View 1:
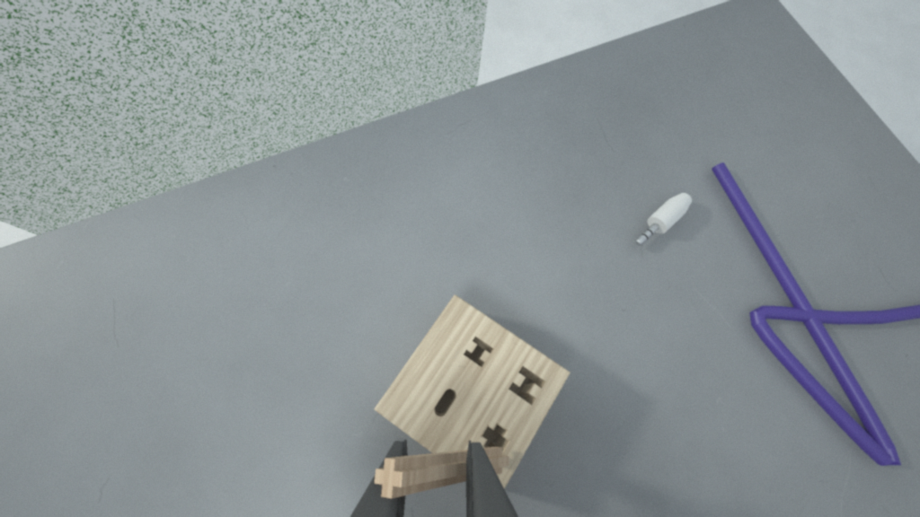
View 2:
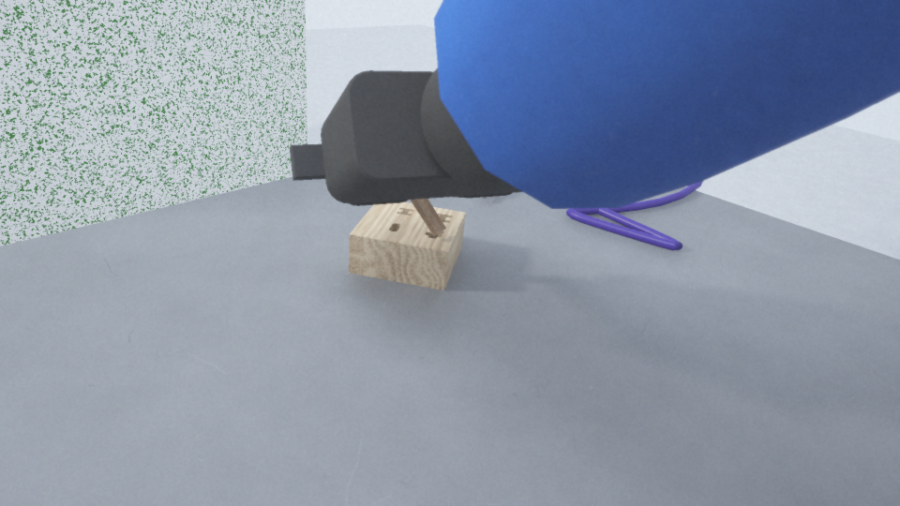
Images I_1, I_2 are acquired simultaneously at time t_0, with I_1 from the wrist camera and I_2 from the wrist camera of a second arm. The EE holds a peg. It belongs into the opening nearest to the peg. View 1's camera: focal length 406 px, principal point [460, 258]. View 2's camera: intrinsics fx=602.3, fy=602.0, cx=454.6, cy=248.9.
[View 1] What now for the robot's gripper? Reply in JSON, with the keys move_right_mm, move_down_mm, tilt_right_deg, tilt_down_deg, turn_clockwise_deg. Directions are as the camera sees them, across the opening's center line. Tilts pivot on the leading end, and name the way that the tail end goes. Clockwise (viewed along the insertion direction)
{"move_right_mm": -0.2, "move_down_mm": -6.1, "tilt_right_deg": 33, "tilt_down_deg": 4, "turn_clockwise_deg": 33}

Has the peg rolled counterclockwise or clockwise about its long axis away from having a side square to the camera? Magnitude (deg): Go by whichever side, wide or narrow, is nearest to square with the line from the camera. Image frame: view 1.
Clockwise, 12°
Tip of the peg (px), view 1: [498, 459]
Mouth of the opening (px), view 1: [495, 438]
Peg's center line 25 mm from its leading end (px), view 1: [460, 465]
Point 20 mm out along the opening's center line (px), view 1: [503, 446]
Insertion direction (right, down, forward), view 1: [-0.05, 0.30, 0.95]
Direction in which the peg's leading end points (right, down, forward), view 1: [0.51, 0.32, 0.80]
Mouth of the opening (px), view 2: [433, 234]
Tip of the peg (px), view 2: [439, 231]
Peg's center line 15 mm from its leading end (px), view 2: [425, 209]
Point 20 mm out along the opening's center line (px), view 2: [437, 199]
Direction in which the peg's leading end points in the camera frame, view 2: [0.45, 0.70, 0.55]
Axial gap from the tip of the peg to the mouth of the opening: 5 mm
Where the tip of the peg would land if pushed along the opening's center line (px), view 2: [438, 239]
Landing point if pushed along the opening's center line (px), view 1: [496, 457]

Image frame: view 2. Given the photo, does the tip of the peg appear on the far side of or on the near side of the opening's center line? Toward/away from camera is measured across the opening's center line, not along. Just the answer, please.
Near side

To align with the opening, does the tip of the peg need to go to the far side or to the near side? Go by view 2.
Far side
